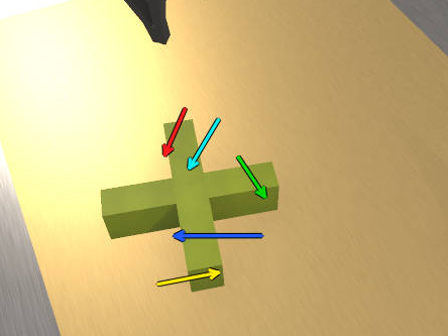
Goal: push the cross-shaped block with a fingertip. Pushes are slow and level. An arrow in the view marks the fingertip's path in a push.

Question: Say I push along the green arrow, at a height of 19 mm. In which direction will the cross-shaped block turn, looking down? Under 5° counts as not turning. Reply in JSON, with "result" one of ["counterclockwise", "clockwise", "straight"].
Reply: {"result": "clockwise"}
